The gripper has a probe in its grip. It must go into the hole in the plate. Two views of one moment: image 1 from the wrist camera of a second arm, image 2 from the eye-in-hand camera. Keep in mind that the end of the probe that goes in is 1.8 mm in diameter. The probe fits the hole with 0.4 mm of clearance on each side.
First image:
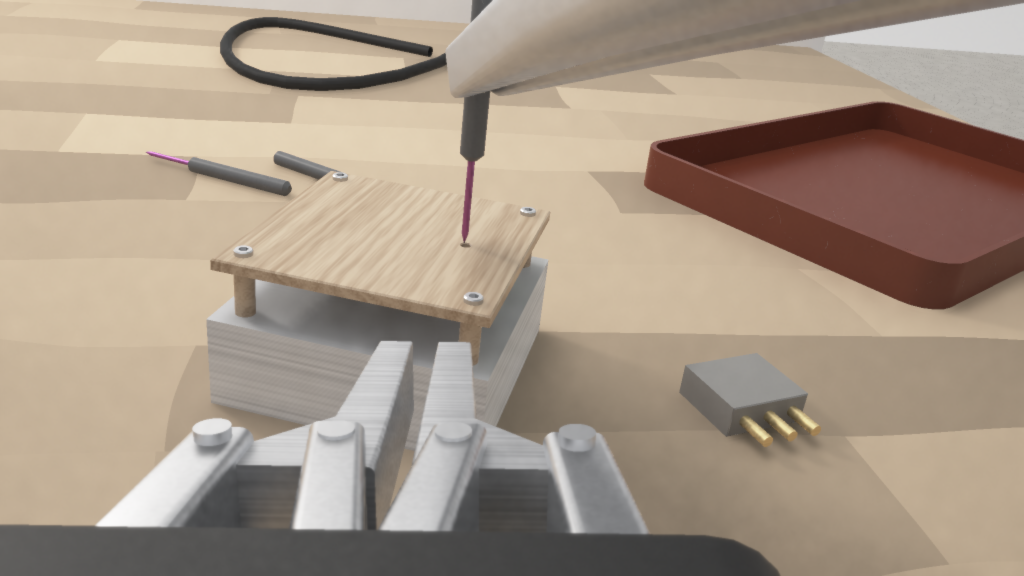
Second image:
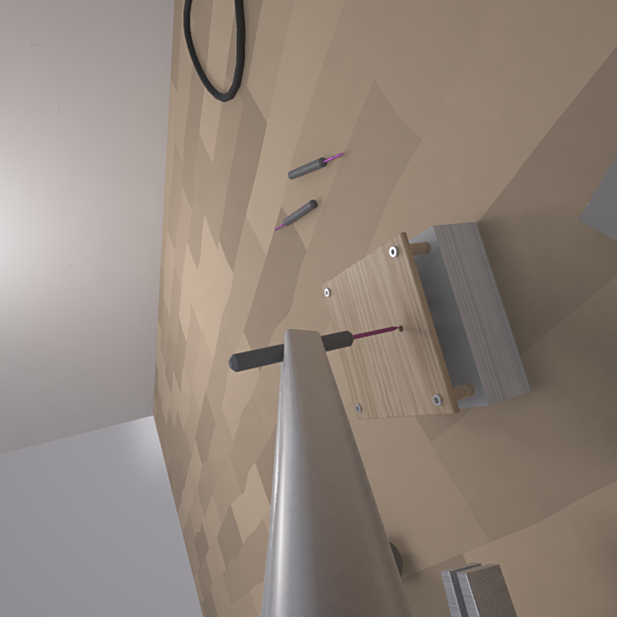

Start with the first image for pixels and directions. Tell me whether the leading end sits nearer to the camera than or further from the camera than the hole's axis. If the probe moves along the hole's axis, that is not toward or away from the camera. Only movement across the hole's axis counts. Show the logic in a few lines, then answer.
The first image: leading end at (464, 242), hole at (465, 245)
The second image: leading end at (398, 327), hole at (400, 328)
Let g be the gap along the axis, d the offset away from the first image's camera, and s the offset to the right in the first image
s ≈ -0.4 mm
In the first image it looks 0.5 mm out along the axis: 0.91 g + 0.41 d = 0.5
In the second image it looks -0.7 mm across the axis (down is positive): -0.95 d - 0.31 s = -0.7
Solving: g = 0.2 mm, d = 0.9 mm
Final answer: Further

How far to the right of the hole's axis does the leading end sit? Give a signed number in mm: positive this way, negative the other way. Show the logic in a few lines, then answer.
Leading end at (464, 242), hole at (465, 245)
Gap along the axis ≈ 0.2 mm
Pushed straight in, it lands at (464, 243)
Its miss has a component of 1.8 px to the left
Scale that way ≈ 3.91 px/mm
Offset = 1.8 / 3.91 = 0.5 mm
Final answer: -0.5
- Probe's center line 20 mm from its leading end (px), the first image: (470, 168)
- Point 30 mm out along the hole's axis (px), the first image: (475, 131)
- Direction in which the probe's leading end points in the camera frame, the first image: [-0.10, 0.89, 0.45]
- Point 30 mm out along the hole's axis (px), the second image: (336, 343)
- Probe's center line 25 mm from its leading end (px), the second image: (345, 338)
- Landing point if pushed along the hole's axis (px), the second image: (399, 327)

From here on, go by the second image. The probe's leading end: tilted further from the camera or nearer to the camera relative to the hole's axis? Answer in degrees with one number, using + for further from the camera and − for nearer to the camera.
0
